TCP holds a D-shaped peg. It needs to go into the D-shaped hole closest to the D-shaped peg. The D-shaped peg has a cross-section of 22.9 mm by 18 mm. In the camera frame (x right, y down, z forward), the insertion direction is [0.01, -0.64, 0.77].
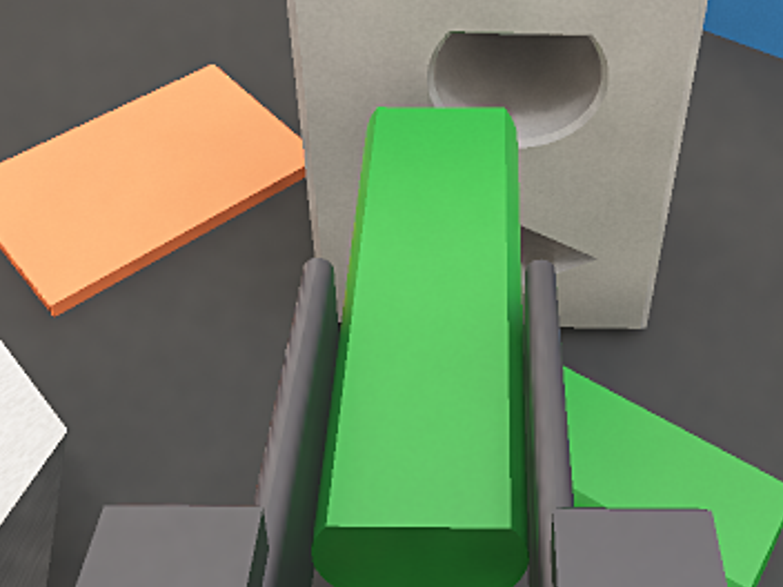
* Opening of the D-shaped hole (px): (517, 80)
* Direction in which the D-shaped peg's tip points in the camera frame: [0.01, -0.64, 0.77]
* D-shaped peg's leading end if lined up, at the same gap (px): (518, 118)
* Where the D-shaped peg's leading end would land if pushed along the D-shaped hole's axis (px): (443, 102)
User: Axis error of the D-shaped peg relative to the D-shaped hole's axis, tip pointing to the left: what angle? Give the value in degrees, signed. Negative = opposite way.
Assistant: 0.0
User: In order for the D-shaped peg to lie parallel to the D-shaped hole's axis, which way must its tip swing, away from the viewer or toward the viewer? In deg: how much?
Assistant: 0.0°
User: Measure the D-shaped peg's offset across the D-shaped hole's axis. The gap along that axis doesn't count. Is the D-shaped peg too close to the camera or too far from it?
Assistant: Too far
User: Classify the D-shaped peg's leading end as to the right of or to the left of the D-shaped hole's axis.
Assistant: Left
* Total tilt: 0.0°
